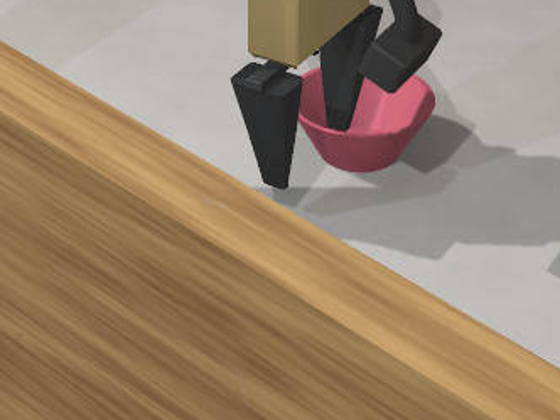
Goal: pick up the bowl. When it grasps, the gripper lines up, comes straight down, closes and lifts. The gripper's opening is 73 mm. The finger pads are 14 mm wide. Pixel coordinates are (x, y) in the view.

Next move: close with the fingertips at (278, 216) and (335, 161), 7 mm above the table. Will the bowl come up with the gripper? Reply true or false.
false
